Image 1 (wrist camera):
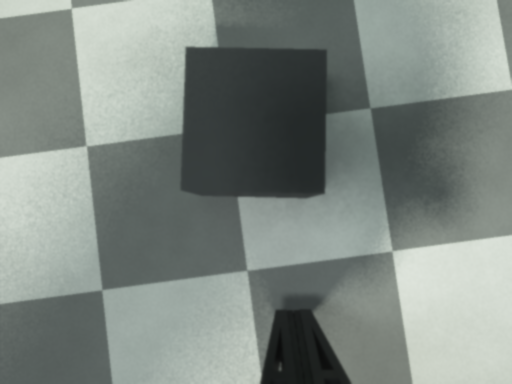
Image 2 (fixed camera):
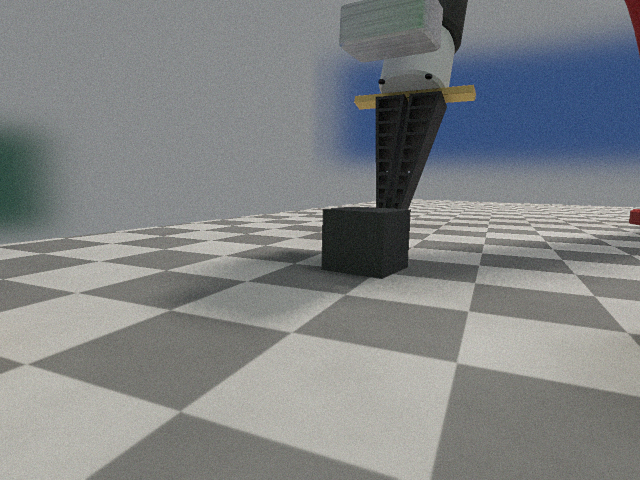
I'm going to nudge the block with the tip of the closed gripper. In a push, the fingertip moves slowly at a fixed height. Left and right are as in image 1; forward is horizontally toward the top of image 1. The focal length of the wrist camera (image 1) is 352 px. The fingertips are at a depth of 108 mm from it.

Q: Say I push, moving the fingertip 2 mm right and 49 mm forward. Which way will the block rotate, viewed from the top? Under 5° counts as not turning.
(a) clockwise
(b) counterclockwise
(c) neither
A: b

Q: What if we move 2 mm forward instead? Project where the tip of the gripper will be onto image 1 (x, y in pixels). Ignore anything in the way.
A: (292, 318)

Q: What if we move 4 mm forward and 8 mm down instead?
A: (290, 306)

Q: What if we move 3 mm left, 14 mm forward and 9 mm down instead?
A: (281, 274)
